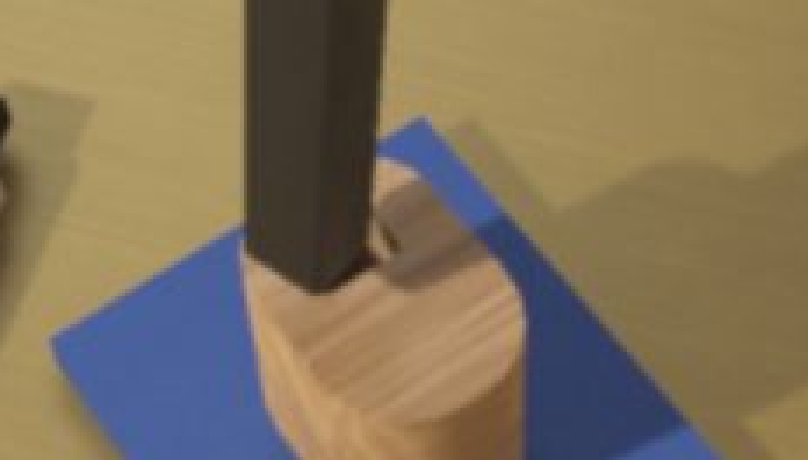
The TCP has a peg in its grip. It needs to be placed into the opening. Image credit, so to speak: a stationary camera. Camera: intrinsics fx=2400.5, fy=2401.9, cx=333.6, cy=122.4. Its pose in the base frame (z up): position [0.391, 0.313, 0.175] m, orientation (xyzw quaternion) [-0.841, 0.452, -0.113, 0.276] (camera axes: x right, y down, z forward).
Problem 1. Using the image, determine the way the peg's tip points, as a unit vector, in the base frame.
[-0.09, 0.05, -1.00]
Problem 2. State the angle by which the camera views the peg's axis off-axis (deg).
34
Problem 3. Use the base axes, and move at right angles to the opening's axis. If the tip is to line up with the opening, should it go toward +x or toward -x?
+x
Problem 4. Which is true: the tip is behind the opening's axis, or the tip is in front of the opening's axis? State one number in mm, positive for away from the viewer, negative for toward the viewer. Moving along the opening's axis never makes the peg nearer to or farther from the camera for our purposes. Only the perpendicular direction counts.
-5.7
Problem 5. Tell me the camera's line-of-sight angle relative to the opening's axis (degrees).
32
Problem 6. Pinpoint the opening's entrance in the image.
[336, 240]
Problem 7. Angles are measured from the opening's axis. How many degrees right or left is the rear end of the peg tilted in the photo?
5° right.
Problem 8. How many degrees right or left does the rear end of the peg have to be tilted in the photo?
5° left.
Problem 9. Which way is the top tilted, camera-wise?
Away from the camera.
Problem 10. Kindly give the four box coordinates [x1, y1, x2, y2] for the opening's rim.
[270, 184, 403, 298]
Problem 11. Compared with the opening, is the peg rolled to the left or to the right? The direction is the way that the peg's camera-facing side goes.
right
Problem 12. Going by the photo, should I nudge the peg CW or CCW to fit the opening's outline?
Nudge it 20° CW.
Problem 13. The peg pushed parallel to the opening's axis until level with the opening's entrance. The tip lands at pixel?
[312, 285]
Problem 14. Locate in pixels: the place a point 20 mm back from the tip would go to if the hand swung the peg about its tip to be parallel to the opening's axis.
[294, 147]
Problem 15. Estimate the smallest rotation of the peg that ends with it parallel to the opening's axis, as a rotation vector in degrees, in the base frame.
[-3, -5, 0]
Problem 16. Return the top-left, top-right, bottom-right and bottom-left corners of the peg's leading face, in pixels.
[297, 198], [365, 239], [316, 296], [248, 253]
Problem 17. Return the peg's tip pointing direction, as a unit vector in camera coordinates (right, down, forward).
[-0.03, 0.60, 0.80]
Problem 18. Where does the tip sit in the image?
[307, 246]
